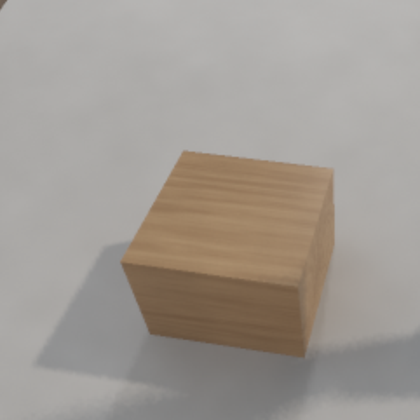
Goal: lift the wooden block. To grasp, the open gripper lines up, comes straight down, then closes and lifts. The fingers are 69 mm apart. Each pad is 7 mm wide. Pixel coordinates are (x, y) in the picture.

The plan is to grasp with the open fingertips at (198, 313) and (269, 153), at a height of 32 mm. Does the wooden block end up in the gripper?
Yes.
